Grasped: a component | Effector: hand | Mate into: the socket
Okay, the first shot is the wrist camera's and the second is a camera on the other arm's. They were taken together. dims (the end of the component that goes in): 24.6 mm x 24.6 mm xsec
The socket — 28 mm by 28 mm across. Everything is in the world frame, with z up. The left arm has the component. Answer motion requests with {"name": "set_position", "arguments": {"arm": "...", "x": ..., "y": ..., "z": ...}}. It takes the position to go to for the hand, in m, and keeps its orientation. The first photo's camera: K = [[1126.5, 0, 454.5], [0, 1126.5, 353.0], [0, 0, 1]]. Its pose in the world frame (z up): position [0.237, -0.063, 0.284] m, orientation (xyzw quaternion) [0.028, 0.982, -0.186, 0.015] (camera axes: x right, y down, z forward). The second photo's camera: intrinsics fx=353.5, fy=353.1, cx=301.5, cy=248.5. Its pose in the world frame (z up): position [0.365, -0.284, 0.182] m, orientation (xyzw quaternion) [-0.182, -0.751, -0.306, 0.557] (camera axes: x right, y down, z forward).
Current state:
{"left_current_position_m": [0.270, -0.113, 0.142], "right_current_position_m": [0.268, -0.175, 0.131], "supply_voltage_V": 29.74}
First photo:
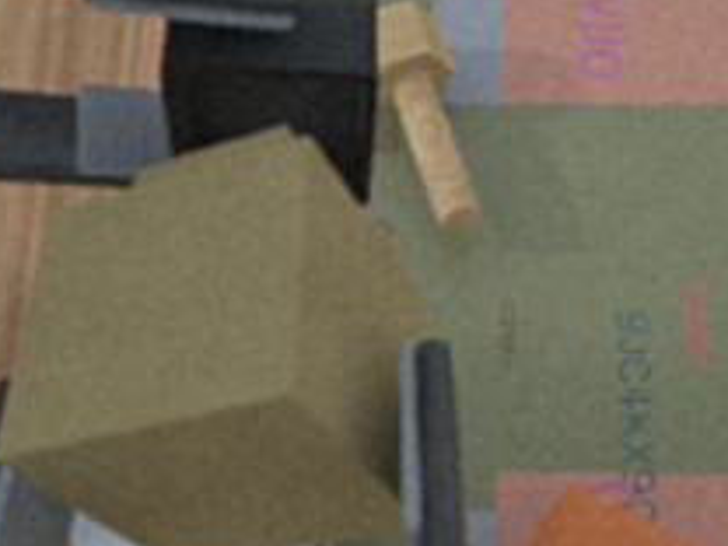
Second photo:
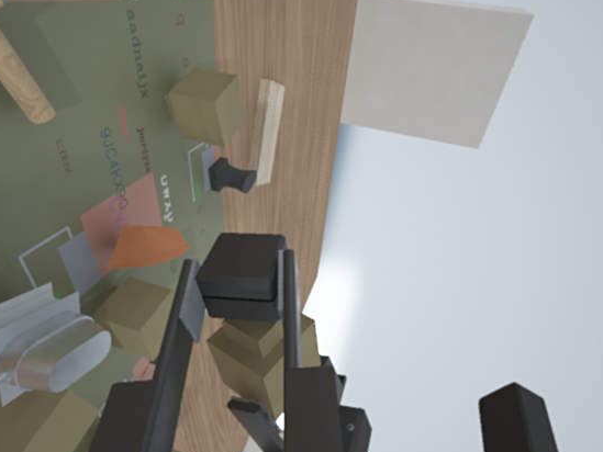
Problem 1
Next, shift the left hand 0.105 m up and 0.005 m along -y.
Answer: {"name": "set_position", "arguments": {"arm": "left", "x": 0.270, "y": -0.118, "z": 0.247}}
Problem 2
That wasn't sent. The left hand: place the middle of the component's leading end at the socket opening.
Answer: {"name": "set_position", "arguments": {"arm": "left", "x": 0.268, "y": -0.125, "z": 0.139}}
